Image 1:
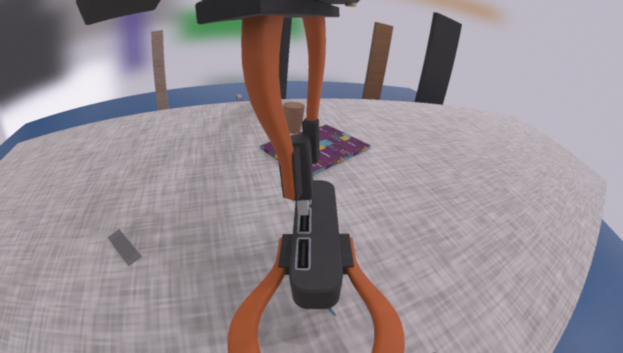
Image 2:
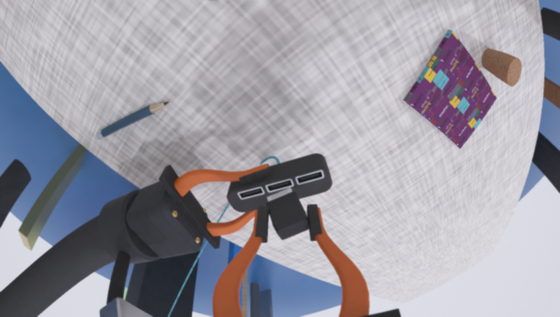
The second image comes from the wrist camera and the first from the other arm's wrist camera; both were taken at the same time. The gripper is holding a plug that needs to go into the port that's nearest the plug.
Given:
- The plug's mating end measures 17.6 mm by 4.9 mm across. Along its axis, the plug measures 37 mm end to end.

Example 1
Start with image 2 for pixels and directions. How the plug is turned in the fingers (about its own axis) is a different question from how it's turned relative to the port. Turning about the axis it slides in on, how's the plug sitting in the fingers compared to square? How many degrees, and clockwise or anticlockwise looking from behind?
16 degrees anticlockwise
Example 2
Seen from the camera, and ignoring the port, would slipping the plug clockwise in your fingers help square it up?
Yes
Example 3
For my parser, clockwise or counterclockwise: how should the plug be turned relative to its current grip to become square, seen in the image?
clockwise
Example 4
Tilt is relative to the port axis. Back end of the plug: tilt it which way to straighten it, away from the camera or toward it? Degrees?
Away from the camera, 7°
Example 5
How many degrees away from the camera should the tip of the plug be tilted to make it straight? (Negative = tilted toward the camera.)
-7°
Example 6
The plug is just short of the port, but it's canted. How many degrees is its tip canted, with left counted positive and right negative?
+12°
